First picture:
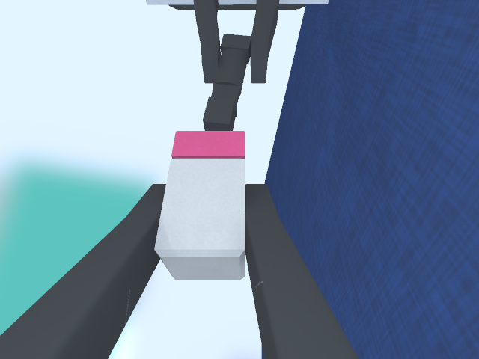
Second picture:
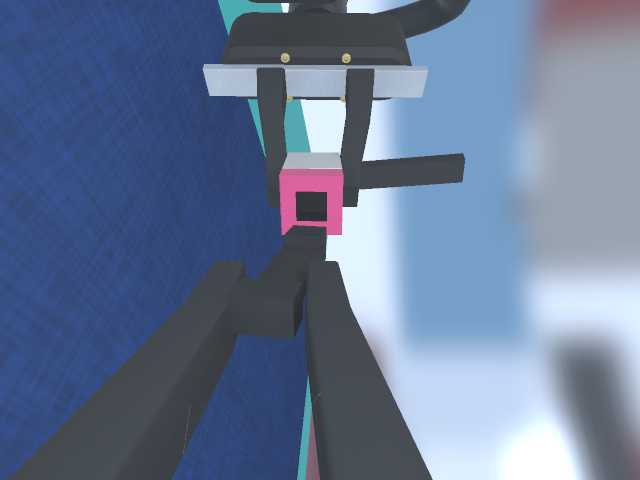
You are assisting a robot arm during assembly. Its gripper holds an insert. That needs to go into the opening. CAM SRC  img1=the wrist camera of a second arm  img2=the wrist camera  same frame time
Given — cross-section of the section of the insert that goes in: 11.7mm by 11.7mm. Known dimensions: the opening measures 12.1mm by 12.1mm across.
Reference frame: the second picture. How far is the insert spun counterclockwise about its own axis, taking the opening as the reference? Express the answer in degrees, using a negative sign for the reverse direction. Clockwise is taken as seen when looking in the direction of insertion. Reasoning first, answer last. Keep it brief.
Across its tip, its midline runs from (294,240) to (325,242)
Matched to the opening, that would run from (294,240) to (325,242)
So it's rolled about 0°
Answer: 0
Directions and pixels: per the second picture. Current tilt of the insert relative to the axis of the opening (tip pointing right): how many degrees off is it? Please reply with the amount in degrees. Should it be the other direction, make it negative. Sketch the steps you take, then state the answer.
Tip at (310,241)
50 mm back along its center line: (271,300)
If it were straight, that would be at (303,327)
The difference has a component of 34.0 px left
At about 4.27 px/mm, that's 34.0 / 4.27 = 8.0 mm
Its tail end leans asin(8.0 / 50) = 9° that way, so its tip points right
Answer: 9
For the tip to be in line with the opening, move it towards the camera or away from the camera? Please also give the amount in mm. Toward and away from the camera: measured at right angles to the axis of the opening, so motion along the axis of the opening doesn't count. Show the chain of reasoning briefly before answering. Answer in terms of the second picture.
The second picture: tip at (310,241), opening at (311,206)
The first picture: tip at (217,130), opening at (213,152)
Let g be the gap along the axis, d the offset away from the second picture's camera, and s the offset to the right in the second picture
s ≈ 0.5 mm
In the second picture it looks 12.3 mm out along the axis: 0.33 g + 0.95 d - 0.01 s = 12.3
In the first picture it looks 9.7 mm out along the axis: 0.76 g - 0.63 d - 0.14 s = 9.7
Solving: g = 18.3 mm, d = 6.6 mm
Answer: towards, 6.6 mm
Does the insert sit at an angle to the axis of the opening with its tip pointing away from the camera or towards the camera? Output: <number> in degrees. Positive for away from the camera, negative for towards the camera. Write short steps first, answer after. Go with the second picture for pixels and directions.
Tip at (310,241)
50 mm back along its center line: (271,300)
If it were straight, that would be at (303,327)
The difference has a component of 21.3 px towards the camera
At about 3.56 px/mm, that's 21.3 / 3.56 = 6.0 mm
Its tail end leans asin(6.0 / 50) = 7° that way, so its tip points away from the camera
Answer: 7
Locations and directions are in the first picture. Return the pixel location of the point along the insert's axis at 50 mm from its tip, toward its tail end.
(235,53)
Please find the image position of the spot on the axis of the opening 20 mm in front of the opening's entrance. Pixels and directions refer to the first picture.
(216,116)
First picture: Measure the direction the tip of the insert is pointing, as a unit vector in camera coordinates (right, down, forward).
[-0.15, 0.88, -0.45]
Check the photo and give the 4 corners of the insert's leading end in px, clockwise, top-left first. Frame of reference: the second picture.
(294,225), (325,227), (325,257), (294,255)
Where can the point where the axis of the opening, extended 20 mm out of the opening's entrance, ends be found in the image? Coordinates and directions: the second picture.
(309,225)
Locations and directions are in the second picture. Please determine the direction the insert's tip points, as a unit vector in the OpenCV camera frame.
[0.14, -0.28, 0.95]
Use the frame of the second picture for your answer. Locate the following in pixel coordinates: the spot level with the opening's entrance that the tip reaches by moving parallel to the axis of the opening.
(311,222)
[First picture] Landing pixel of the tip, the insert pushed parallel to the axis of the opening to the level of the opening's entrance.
(214,163)
